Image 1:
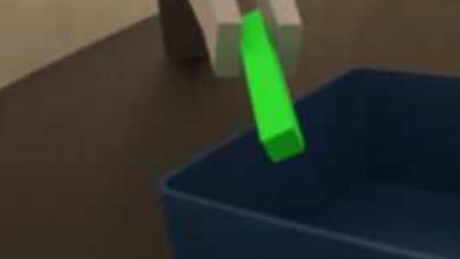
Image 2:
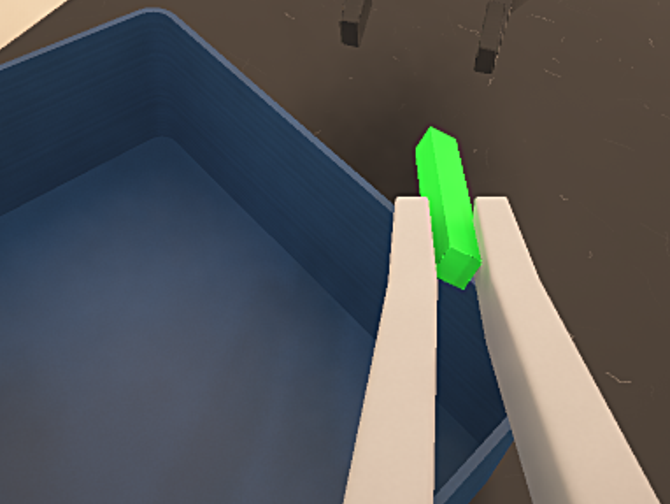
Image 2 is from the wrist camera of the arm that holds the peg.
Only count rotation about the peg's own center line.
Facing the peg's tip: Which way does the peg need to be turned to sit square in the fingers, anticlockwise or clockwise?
Clockwise
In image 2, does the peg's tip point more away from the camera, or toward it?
Away
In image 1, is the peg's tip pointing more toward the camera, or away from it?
Toward
